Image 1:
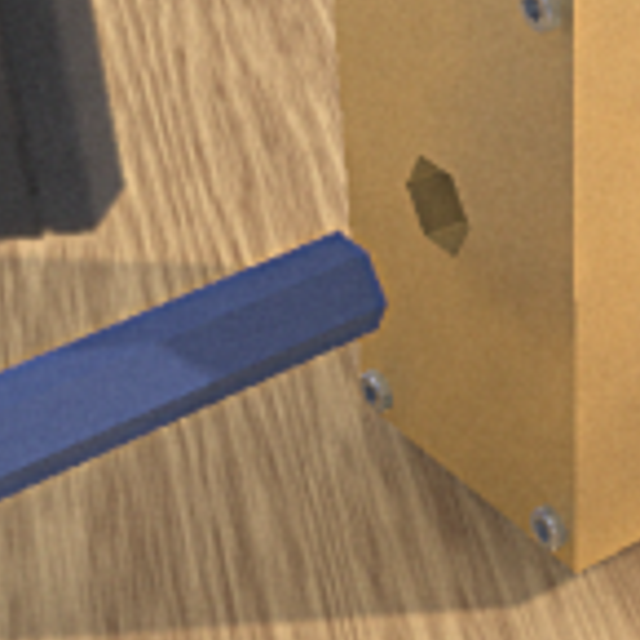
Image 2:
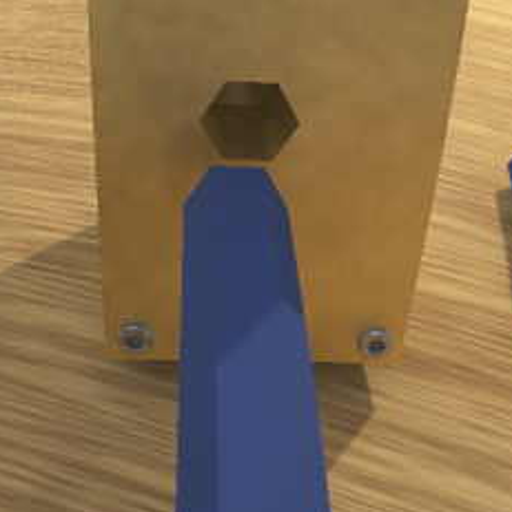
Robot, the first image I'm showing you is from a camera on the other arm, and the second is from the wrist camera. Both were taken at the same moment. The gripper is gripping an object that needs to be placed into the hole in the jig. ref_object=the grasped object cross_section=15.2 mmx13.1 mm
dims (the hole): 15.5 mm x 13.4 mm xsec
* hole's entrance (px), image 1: (437, 206)
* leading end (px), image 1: (358, 280)
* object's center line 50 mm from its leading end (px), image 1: (27, 424)
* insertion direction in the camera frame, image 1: [0.73, -0.36, 0.58]
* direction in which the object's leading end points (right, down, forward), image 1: [0.75, -0.39, 0.54]
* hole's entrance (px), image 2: (249, 121)
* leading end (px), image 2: (235, 205)
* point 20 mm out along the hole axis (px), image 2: (261, 175)
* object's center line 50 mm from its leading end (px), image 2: (251, 452)
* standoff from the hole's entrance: 1.2 cm
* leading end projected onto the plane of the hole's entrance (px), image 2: (230, 170)
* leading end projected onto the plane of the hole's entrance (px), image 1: (429, 251)
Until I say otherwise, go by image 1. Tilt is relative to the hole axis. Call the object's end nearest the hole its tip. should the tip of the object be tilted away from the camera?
yes
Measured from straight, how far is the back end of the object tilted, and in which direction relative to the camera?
2.9°, away from the camera
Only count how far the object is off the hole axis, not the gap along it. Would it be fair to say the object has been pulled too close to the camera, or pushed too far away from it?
pushed
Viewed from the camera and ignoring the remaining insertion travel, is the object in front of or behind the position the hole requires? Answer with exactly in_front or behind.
behind
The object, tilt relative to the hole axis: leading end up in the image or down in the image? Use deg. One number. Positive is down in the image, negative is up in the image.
-1.5
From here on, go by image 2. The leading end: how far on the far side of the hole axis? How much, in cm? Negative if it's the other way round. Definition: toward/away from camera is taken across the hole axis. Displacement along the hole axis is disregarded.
0.8
